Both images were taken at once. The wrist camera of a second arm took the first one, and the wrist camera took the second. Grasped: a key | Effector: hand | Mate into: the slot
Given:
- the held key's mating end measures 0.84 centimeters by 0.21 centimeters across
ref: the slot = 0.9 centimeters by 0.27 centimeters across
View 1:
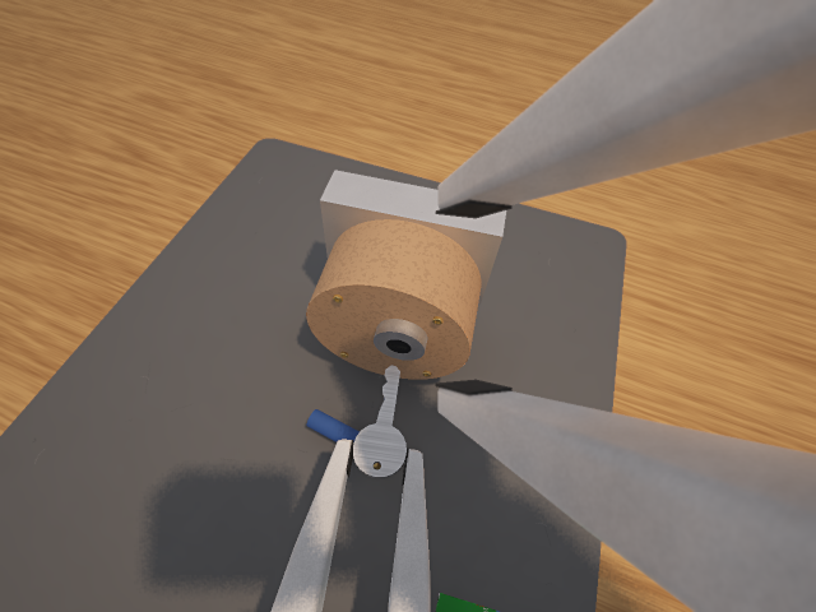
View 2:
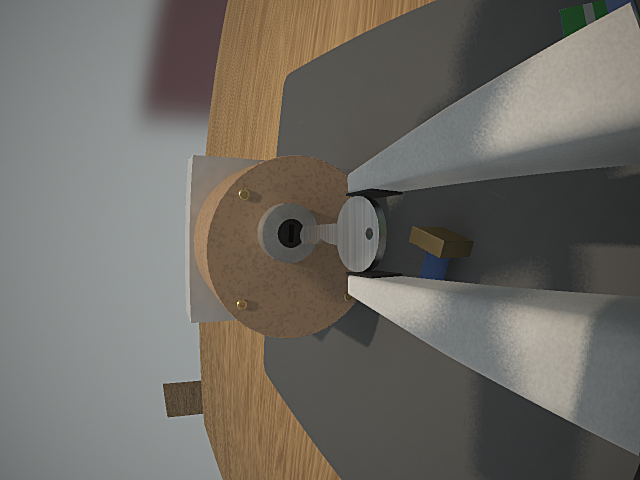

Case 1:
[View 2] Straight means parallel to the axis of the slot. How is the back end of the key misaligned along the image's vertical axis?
Tilted up
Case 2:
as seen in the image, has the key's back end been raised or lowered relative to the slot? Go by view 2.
it's been raised.
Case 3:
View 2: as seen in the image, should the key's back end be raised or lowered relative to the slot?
it should be lowered.
